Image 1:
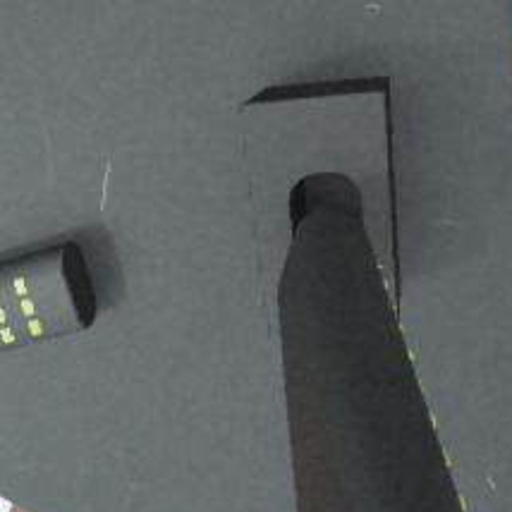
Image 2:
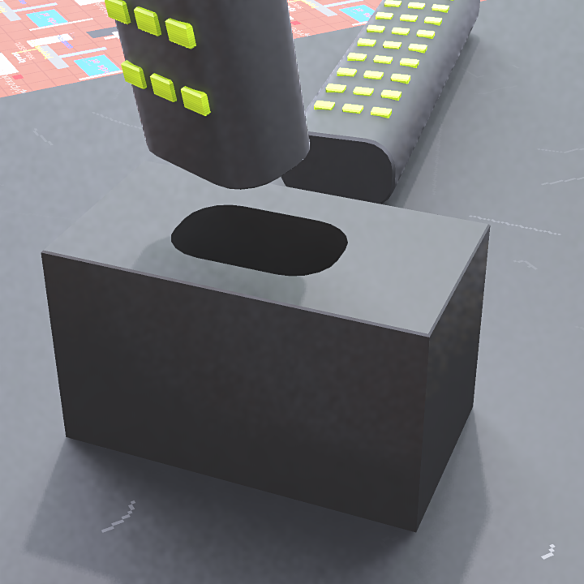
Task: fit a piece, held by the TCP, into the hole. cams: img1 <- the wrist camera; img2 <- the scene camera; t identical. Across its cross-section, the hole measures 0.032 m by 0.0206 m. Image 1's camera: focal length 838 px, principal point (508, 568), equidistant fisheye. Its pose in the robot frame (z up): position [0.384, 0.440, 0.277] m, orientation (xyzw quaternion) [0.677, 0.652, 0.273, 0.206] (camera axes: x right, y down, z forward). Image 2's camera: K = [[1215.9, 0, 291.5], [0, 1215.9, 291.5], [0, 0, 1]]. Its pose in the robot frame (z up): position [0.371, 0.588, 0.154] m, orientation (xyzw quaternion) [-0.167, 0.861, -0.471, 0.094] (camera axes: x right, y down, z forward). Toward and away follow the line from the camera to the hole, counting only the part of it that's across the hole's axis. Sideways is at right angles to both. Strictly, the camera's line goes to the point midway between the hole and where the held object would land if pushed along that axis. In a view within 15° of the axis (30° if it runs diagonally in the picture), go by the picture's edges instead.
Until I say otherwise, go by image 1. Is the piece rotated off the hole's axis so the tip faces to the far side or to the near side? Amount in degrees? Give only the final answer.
0.9 degrees to the near side
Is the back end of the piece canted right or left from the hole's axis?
Right
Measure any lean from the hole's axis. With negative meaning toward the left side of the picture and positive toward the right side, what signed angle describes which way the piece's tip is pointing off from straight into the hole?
-10.3°
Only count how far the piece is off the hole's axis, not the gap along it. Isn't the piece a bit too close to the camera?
No
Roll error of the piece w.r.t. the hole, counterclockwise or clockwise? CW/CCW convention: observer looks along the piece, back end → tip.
Clockwise
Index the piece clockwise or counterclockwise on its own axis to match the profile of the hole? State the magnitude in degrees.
23.6 degrees counterclockwise
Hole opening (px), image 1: (327, 226)
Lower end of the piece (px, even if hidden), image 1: (321, 264)
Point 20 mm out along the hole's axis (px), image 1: (320, 247)
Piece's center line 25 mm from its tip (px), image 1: (329, 303)
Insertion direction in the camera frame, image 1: [-0.10, -0.63, 0.77]
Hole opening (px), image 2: (259, 238)
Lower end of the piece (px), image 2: (227, 146)
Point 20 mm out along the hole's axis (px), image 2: (256, 138)
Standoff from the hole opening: 17 mm
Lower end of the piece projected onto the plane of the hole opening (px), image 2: (230, 232)
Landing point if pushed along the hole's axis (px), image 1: (327, 245)
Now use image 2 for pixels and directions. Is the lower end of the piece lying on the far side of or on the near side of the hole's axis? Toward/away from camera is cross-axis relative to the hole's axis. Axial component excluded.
Far side
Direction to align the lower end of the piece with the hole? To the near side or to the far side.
Near side
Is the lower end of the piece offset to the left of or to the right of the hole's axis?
Left
